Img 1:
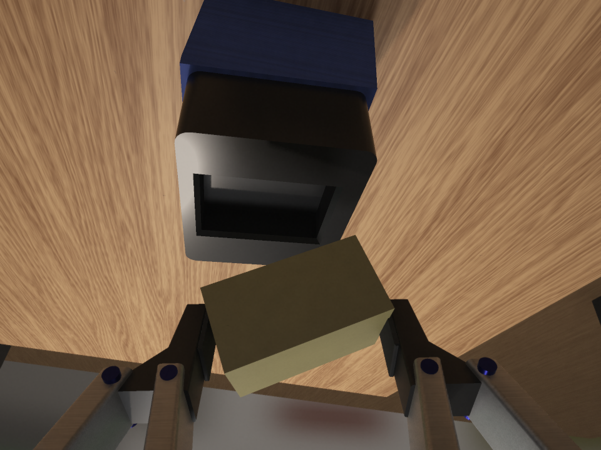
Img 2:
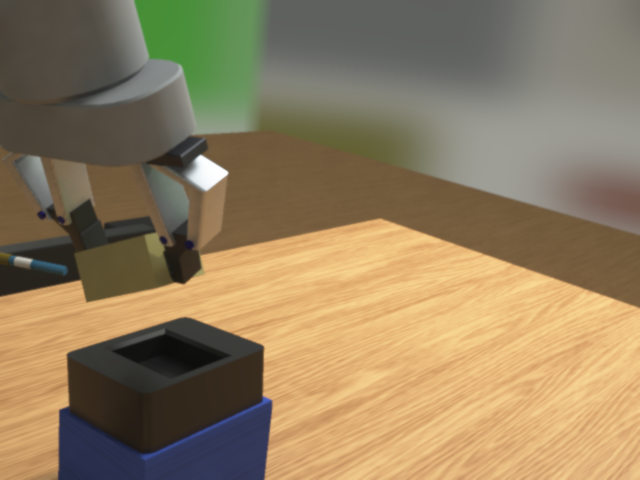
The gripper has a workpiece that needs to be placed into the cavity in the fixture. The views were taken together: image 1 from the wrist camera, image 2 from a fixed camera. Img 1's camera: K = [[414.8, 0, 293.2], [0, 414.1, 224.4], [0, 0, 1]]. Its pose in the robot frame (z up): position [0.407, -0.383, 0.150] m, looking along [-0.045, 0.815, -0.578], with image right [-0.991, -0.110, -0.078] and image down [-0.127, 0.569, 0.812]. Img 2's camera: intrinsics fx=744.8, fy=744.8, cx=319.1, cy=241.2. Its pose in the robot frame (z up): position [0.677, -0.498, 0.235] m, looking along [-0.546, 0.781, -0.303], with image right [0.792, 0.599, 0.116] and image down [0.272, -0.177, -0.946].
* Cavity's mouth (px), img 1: [264, 213]
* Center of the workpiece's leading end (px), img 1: [282, 284]
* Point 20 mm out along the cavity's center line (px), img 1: [263, 255]
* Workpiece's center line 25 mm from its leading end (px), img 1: [309, 353]
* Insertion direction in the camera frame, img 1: [-0.02, -0.82, 0.57]
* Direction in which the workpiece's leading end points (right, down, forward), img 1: [-0.35, -0.79, 0.50]
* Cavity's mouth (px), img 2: [167, 351]
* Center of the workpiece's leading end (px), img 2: [146, 288]
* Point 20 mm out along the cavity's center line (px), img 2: [167, 316]
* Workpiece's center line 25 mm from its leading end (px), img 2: [134, 241]
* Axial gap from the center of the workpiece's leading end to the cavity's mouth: 35.9 mm
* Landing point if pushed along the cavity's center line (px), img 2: [147, 353]
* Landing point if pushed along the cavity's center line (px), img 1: [282, 201]
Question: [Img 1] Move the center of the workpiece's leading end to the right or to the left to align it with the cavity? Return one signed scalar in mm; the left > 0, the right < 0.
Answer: 7.1
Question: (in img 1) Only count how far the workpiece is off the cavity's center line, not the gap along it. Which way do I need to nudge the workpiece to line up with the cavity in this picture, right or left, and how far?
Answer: Left, 7.1 mm
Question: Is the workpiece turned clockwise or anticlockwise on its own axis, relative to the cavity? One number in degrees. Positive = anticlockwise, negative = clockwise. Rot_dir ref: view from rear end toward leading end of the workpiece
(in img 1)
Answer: 10.3
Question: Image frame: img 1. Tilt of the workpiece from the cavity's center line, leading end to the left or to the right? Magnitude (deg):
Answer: Left, 19.8°
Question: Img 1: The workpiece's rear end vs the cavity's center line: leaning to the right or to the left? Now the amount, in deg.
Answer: Right, 19.8°
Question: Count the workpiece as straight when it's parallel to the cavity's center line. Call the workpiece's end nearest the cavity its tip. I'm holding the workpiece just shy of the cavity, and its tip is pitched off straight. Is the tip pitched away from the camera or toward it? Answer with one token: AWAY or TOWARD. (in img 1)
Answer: TOWARD
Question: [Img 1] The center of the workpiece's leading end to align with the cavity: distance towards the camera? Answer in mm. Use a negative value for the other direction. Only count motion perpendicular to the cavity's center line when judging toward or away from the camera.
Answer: -8.0
